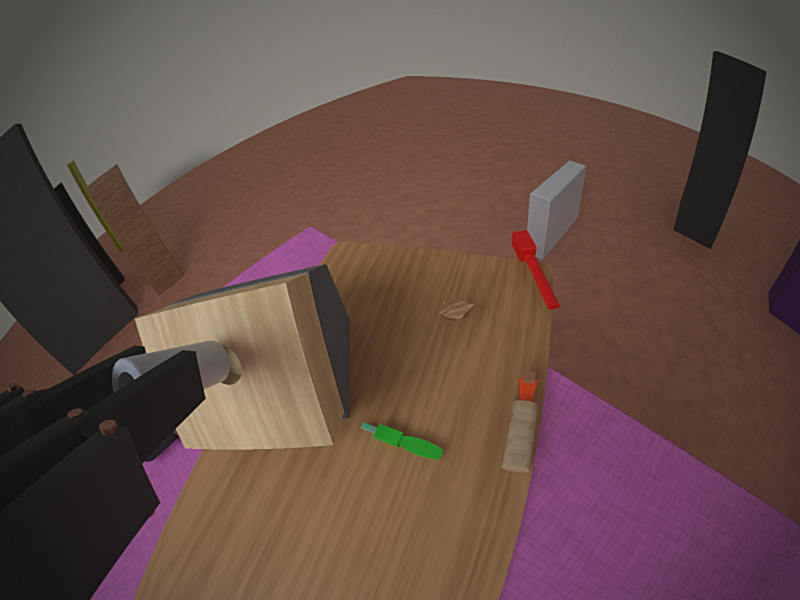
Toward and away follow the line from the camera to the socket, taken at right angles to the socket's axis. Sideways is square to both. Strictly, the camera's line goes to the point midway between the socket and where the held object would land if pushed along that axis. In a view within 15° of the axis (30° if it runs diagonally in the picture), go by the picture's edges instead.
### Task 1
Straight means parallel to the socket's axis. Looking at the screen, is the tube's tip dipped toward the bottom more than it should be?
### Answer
Yes

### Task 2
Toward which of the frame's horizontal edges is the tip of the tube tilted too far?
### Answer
Toward the bottom edge

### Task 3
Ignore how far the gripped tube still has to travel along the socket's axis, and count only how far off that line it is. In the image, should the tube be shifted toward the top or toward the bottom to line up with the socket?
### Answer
Toward the bottom

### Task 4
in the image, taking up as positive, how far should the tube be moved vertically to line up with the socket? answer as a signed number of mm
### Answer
-5.2 mm

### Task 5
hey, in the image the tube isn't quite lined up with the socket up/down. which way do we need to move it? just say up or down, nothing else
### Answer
down
